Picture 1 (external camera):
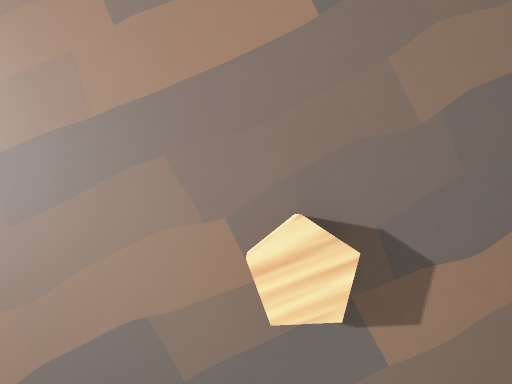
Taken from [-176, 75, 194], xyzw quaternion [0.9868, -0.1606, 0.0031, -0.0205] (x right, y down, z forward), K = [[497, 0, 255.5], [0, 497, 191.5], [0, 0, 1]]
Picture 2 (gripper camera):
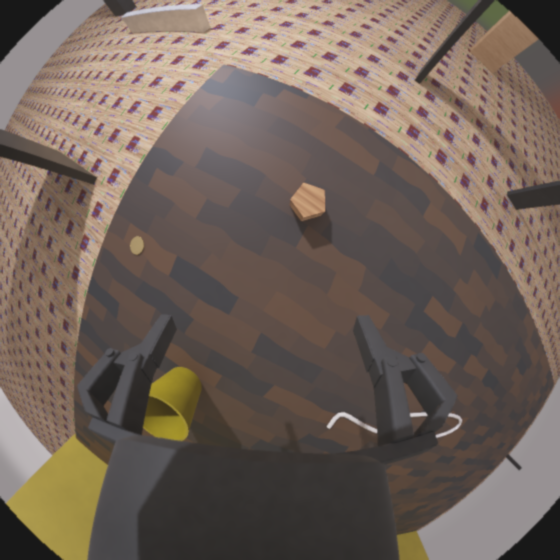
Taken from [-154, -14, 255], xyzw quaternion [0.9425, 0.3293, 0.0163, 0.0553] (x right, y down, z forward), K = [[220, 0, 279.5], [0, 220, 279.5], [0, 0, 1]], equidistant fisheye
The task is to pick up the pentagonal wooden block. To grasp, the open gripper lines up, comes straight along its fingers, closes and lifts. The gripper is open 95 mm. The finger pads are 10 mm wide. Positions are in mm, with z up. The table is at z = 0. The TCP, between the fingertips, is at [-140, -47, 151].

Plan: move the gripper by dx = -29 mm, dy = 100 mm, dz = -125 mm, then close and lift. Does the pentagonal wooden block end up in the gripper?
Yes

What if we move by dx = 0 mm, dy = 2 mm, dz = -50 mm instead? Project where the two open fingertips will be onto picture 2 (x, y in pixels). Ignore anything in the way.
[205, 300] and [334, 300]

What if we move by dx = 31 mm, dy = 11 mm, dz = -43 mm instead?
[243, 320] and [374, 318]

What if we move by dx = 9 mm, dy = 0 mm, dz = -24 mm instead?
[201, 320] and [352, 319]

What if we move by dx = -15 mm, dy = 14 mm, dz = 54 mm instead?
[90, 308] and [412, 312]
